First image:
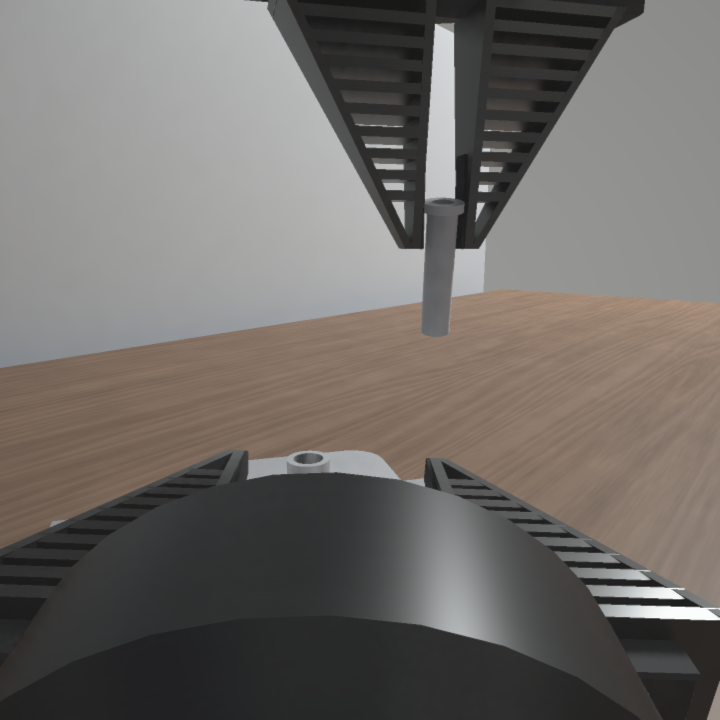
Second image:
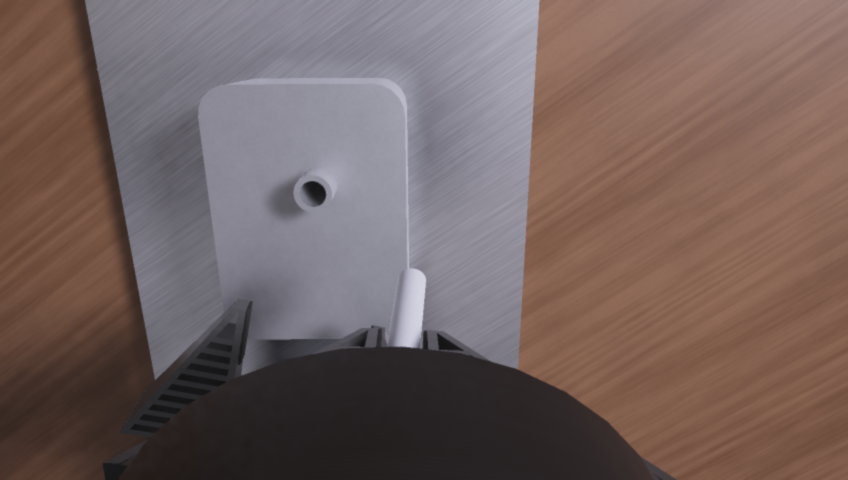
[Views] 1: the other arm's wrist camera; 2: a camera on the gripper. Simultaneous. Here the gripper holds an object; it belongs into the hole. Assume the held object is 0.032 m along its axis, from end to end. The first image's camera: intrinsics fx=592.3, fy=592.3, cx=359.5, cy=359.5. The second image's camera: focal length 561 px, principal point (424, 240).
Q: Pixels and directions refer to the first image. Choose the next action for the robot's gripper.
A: Swing the object's tail end 15° farther from the camera, pivoting on its tip. Shift the object 0.0324 m left and 0.0041 m farther from the camera. Then guide it straight in.
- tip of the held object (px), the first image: (434, 331)
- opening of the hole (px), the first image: (308, 458)
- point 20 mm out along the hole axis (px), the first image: (307, 386)
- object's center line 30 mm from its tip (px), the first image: (442, 209)
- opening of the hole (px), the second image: (312, 194)
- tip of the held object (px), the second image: (411, 279)
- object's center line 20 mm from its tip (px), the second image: (404, 335)
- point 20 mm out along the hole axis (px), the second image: (299, 212)
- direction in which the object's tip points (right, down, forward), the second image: [0.06, -0.55, 0.83]
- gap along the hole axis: 0.0353 m
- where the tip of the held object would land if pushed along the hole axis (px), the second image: (412, 235)
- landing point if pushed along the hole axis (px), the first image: (431, 465)
